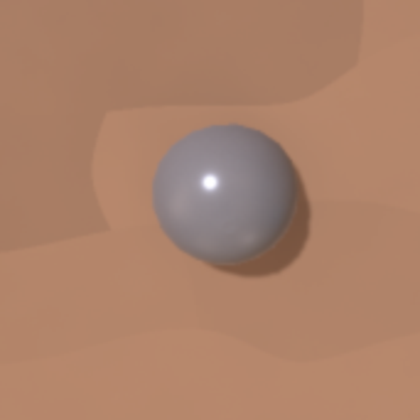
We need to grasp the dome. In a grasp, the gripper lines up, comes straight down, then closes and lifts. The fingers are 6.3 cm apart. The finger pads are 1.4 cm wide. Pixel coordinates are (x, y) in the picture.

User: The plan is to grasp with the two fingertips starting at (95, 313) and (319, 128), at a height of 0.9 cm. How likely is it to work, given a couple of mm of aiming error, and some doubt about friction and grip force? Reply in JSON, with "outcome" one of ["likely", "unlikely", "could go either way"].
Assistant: {"outcome": "could go either way"}
